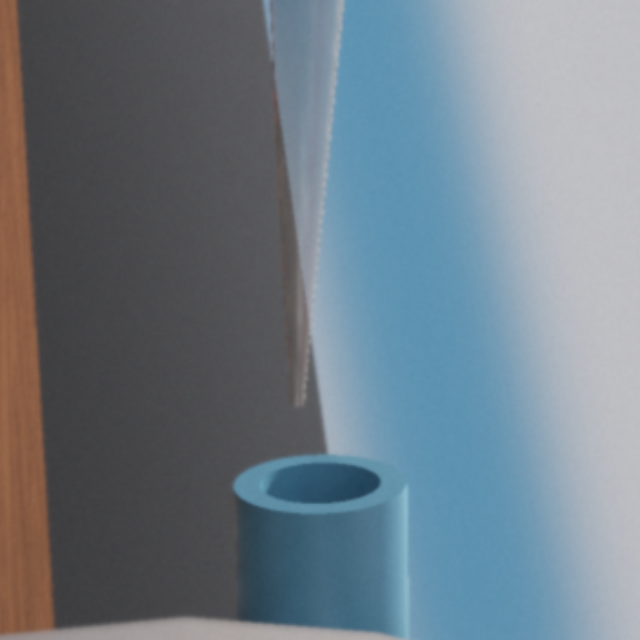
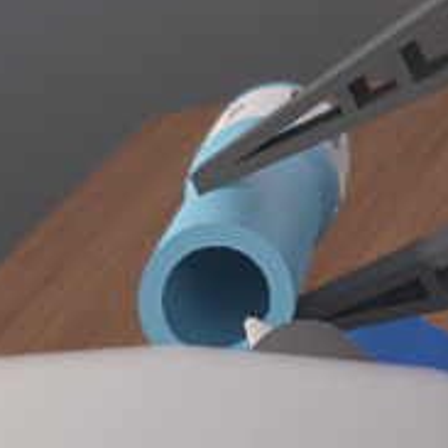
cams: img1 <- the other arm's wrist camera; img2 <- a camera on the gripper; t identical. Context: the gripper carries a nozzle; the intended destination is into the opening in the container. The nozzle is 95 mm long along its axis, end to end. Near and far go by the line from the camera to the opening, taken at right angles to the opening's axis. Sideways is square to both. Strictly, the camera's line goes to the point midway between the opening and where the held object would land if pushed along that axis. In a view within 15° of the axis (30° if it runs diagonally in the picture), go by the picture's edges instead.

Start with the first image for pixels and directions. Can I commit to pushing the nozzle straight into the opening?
No. Swing the nozzle's rear end 2° left and 15° away from the camera, pivoting on its tip. Move the nozzle 2.4 mm right and 4.8 mm away from the camera. Then slide it straight in.
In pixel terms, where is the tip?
(296, 403)
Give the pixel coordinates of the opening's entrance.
(320, 482)
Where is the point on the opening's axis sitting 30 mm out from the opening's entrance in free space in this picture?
(316, 214)
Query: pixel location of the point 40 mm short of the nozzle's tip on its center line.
(305, 44)
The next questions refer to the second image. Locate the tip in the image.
(251, 323)
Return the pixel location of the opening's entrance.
(216, 300)
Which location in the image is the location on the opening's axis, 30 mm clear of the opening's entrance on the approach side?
(182, 378)
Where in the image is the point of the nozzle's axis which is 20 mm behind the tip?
(270, 347)
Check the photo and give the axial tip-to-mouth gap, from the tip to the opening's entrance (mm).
10.4 mm
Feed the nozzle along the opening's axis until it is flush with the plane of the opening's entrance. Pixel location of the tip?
(260, 298)
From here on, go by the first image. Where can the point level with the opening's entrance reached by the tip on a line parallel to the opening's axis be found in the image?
(298, 498)
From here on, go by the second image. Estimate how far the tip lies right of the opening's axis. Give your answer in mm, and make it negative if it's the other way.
5.0
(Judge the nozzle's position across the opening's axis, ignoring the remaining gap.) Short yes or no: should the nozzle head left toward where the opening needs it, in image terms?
Yes
